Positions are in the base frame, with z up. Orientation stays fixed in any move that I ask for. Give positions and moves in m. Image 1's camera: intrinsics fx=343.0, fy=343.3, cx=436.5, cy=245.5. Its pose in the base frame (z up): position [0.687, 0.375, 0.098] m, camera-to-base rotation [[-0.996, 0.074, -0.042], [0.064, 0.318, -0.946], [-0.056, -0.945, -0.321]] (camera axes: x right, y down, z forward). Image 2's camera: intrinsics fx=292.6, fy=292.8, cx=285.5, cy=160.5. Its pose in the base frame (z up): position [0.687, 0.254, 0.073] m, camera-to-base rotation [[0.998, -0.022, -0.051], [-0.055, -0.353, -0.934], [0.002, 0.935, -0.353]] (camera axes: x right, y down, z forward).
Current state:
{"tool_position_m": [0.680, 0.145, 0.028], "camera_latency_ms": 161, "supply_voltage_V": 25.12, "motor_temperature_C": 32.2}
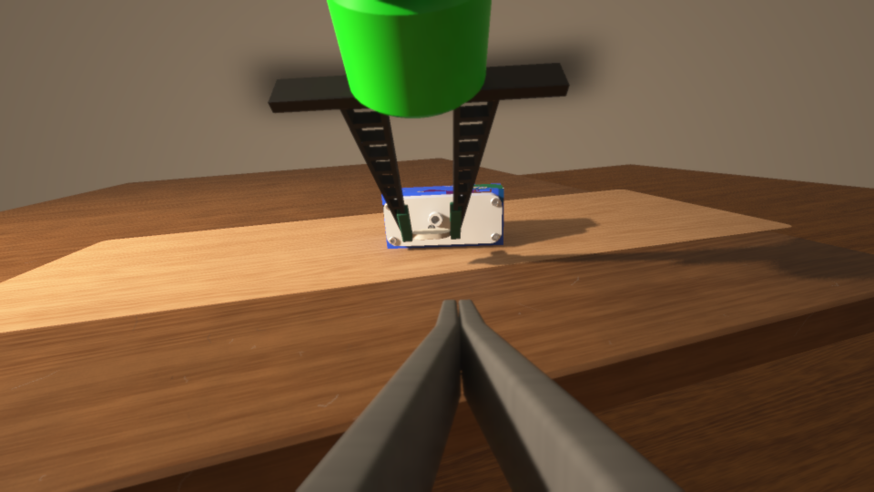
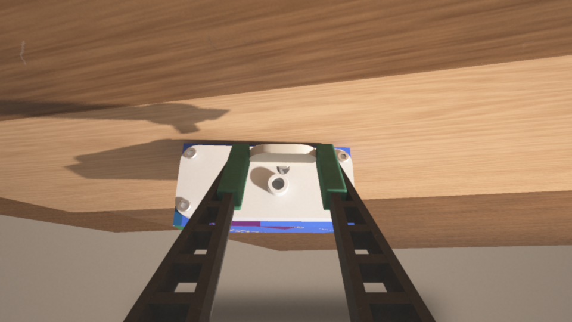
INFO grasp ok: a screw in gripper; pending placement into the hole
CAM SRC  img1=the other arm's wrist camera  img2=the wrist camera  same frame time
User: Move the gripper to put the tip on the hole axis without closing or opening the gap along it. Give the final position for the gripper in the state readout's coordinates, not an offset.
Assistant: [0.679, 0.145, 0.028]
